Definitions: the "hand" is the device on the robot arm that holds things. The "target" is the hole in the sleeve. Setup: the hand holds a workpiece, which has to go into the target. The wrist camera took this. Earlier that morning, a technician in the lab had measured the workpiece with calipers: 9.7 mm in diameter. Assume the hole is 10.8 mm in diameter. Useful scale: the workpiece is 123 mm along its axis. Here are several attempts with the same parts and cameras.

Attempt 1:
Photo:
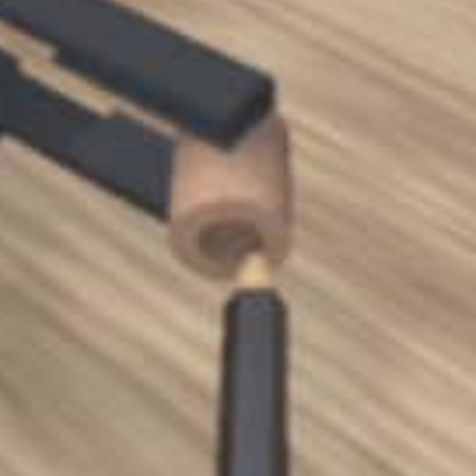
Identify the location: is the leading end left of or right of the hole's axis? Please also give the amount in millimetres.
Right, 4 mm
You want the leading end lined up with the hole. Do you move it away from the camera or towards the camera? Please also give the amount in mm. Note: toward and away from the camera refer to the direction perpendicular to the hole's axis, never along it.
Away, 4 mm
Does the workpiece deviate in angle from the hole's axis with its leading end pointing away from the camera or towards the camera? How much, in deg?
Away, 3 deg
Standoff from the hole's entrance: 4 mm

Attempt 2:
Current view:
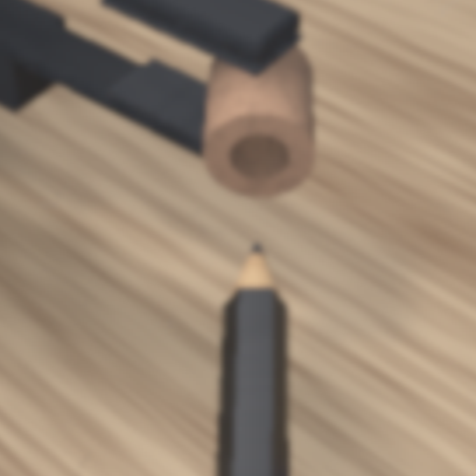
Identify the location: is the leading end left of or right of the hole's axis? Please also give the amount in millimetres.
0 mm
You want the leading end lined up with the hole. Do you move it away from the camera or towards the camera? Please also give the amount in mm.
Away, 8 mm
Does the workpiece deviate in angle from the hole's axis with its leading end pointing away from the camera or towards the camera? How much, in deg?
0 deg
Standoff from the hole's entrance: 30 mm

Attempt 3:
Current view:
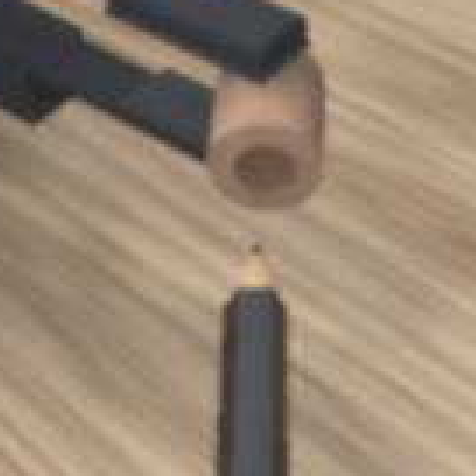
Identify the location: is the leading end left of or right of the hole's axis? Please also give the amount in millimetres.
0 mm
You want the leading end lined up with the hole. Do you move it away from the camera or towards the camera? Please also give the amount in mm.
Away, 4 mm
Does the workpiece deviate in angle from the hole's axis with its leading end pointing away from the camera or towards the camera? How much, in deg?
0 deg
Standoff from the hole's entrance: 22 mm

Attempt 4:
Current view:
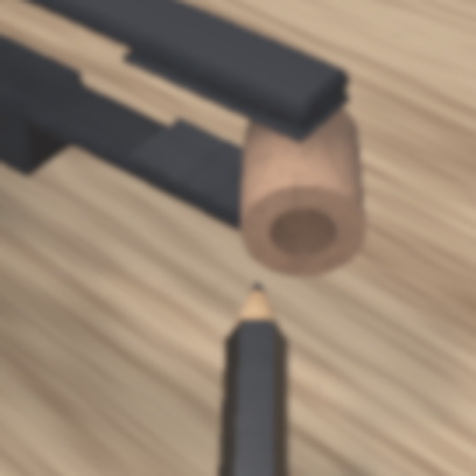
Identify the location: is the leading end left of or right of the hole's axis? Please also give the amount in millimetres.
Left, 7 mm
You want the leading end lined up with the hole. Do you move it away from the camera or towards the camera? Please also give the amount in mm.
Towards, 7 mm
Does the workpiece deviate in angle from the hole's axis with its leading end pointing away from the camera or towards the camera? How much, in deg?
Away, 4 deg
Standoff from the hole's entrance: 5 mm

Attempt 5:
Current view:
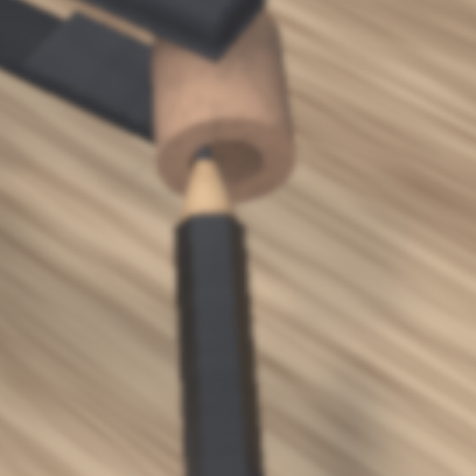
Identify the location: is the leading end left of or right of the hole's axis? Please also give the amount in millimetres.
Left, 3 mm
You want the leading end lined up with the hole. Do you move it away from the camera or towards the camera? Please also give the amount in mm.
Away, 7 mm
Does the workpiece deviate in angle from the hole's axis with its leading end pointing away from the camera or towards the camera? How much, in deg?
Towards, 7 deg
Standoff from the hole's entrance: 2 mm

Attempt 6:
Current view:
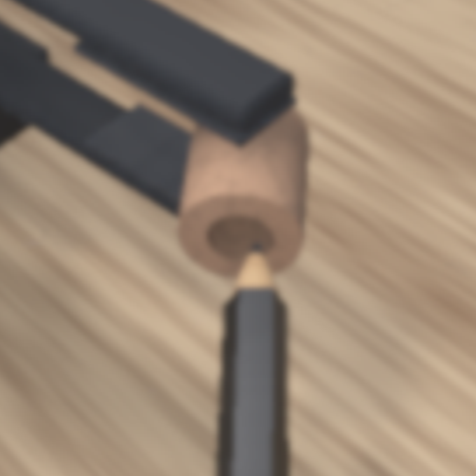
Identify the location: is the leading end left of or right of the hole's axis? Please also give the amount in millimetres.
Right, 3 mm
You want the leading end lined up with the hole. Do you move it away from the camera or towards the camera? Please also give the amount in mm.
Away, 2 mm
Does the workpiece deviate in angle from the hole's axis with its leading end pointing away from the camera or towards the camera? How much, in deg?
Away, 2 deg
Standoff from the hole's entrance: 2 mm

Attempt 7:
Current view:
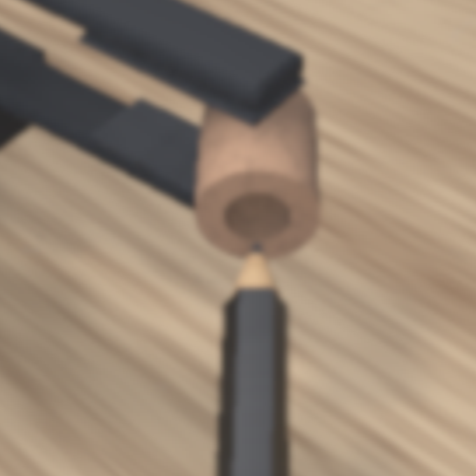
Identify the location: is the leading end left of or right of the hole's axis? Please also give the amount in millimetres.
0 mm
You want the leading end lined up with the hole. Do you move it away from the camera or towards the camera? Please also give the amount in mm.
0 mm
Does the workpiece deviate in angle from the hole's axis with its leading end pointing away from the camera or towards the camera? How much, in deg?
0 deg
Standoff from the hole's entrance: 6 mm

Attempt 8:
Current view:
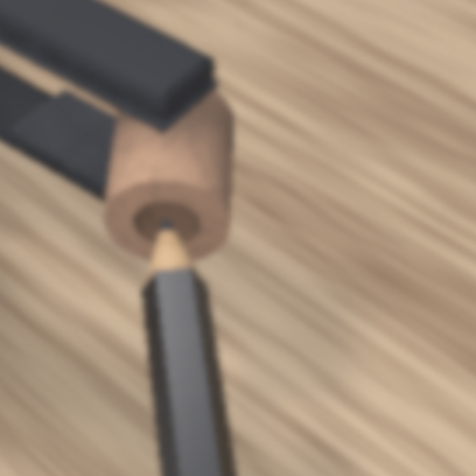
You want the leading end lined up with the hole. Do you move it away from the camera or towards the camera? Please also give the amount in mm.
Away, 7 mm
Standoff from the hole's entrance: 6 mm
